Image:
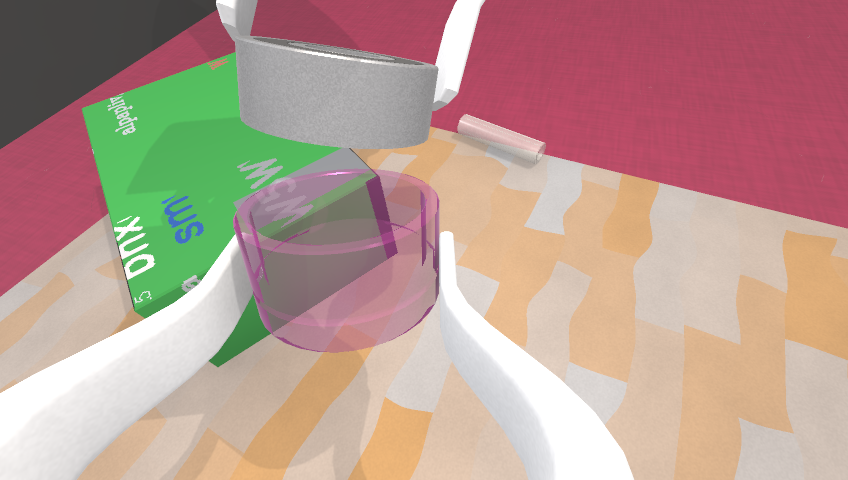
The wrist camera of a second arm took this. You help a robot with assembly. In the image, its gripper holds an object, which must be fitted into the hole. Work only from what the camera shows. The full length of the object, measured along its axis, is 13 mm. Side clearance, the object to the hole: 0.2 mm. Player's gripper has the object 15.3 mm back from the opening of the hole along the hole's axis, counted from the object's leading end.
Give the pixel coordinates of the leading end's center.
(339, 123)
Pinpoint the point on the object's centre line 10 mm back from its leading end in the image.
(342, 69)
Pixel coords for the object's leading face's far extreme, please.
(337, 107)
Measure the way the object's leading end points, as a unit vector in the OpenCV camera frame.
[-0.15, 0.89, 0.44]
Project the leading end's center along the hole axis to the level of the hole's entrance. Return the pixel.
(348, 195)
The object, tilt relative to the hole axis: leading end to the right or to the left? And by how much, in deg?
10° left
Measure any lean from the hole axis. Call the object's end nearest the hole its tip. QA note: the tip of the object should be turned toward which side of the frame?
Right
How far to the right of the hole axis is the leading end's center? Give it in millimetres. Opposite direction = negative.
+2
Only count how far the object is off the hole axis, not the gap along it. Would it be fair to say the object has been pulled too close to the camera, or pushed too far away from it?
pushed
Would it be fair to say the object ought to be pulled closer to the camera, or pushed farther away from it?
pulled
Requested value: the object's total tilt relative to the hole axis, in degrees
10
